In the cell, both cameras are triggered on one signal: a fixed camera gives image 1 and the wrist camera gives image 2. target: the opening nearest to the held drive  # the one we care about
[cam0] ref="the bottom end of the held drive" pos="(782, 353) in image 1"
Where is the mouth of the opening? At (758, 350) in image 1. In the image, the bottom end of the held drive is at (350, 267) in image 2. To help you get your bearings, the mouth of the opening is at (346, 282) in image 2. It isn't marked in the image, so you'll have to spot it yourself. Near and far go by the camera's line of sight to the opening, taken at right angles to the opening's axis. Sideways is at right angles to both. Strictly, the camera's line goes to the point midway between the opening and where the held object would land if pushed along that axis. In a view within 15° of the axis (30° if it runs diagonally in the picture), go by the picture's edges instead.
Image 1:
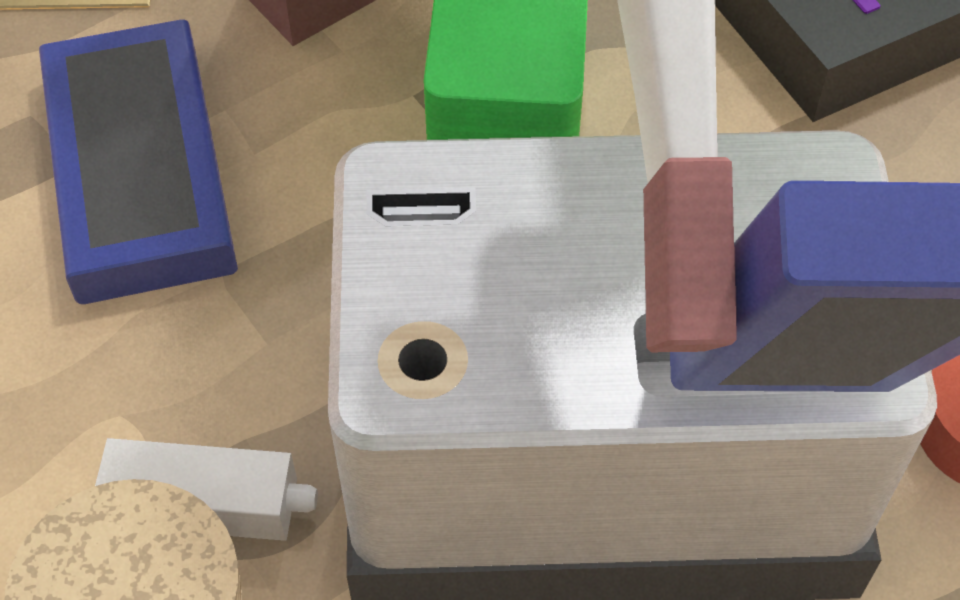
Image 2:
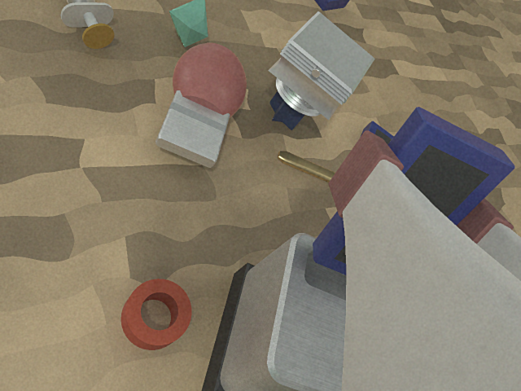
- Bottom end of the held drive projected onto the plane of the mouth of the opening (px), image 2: (342, 271)
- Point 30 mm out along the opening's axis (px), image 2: (404, 253)
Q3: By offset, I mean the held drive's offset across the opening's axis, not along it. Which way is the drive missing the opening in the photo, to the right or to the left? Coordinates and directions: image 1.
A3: It's missing it to the right.
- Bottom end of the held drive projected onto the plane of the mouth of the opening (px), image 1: (776, 371)
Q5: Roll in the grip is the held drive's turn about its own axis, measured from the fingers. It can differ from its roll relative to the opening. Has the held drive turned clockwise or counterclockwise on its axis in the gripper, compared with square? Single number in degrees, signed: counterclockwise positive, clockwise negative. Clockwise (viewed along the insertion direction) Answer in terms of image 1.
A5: -1
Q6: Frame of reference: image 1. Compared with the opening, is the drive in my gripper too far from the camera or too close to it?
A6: It's too close to the camera.
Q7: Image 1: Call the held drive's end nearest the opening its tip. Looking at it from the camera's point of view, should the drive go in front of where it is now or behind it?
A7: behind
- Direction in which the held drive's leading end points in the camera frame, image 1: [-0.06, 0.23, 0.97]
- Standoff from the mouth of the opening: 4.8 mm
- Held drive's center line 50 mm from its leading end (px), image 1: (908, 256)
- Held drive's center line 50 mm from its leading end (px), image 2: (445, 159)
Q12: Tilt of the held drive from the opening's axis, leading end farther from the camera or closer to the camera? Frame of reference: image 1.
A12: Farther
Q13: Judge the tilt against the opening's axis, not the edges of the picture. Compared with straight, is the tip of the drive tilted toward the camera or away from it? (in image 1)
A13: The tip is tilted 17° away from the camera.
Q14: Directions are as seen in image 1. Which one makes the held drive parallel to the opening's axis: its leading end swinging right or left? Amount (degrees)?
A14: Right, 10 deg
